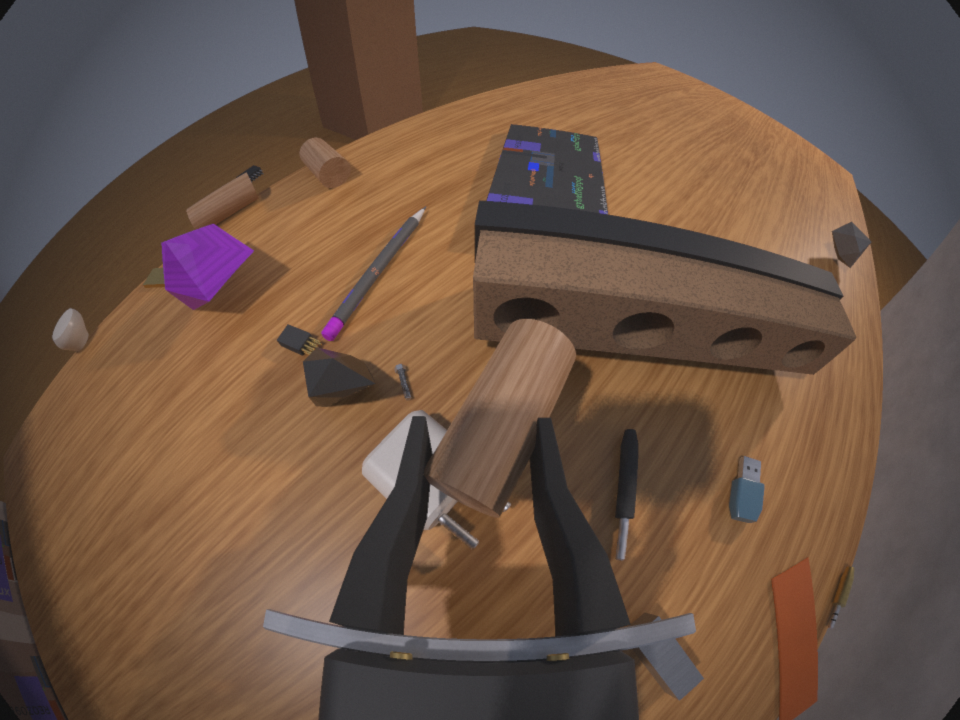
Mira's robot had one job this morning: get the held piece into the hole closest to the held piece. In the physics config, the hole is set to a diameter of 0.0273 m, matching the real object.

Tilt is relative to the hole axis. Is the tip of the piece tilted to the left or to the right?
The tip is tilted to the right.

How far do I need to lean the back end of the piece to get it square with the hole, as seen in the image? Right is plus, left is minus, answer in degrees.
21°

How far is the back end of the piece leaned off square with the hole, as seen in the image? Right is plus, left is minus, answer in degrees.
-21°

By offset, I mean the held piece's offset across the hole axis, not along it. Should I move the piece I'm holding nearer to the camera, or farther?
I should move it farther.

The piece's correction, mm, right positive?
-5.7 mm

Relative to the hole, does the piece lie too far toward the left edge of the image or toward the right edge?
It lies too far toward the right edge.

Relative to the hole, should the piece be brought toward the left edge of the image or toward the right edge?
It should be brought toward the left edge.

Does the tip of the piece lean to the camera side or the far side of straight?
It leans to the far side, by 3°.
